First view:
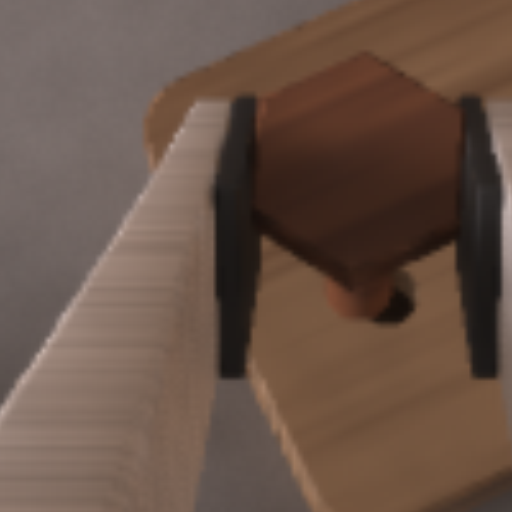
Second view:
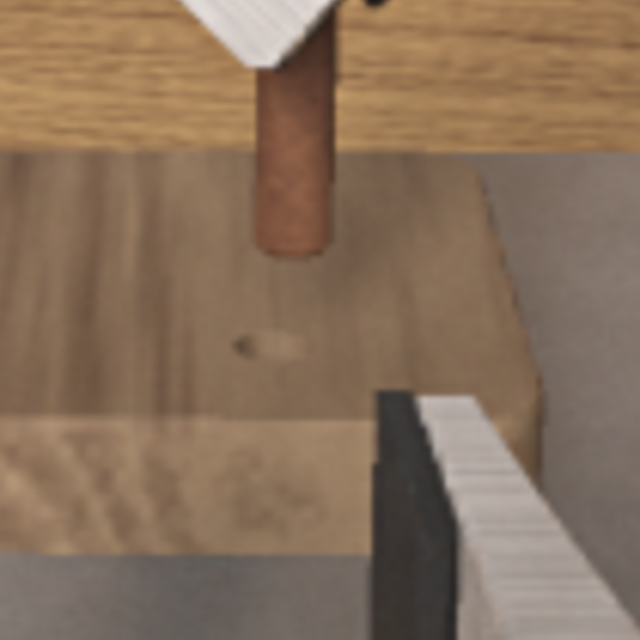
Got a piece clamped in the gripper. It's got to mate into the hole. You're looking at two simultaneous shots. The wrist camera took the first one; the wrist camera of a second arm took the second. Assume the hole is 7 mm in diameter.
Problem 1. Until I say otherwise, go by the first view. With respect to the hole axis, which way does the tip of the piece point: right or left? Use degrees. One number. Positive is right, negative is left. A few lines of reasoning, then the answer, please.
Tip at (358, 291)
30 mm back along its center line: (358, 188)
If it were straight, that would be at (358, 188)
The difference has a component of 0.0 px left
At about 11.64 px/mm, that's 0.0 / 11.64 = 0.0 mm
Its upper end leans asin(0.0 / 30) = 0° that way
Answer: 0

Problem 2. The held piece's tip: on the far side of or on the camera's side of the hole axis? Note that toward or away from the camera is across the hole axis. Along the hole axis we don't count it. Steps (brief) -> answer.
The first view: tip at (358, 291), hole at (386, 294)
The second view: tip at (292, 249), hole at (273, 347)
Let g be the gap along the axis, d the offset away from the first view's camera, and s the offset to the right in the first view
s ≈ -3.0 mm
In the first view it looks 0.2 mm out along the axis: 0.29 g + 0.96 d + 0.03 s = 0.2
In the second view it looks 8.4 mm out along the axis: 0.93 g + 0.16 d + 0.34 s = 8.4
Solving: g = 10.6 mm, d = -2.9 mm
Answer: camera's side

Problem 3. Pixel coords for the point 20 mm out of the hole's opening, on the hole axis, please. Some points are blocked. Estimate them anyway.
(389, 234)

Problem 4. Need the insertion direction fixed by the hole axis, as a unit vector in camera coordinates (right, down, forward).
[0.00, 0.34, 0.94]

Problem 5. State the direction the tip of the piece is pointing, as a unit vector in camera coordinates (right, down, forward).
[0.00, 0.34, 0.94]

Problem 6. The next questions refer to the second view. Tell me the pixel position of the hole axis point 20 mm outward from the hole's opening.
(278, 128)

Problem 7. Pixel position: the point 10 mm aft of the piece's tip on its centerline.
(295, 136)

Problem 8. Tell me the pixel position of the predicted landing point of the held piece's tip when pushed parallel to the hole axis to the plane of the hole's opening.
(289, 364)

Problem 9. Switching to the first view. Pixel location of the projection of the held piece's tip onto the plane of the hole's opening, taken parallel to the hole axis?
(358, 320)

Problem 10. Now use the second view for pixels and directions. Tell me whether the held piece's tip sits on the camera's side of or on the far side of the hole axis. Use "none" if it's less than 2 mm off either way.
camera's side

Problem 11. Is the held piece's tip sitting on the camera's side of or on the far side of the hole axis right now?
camera's side
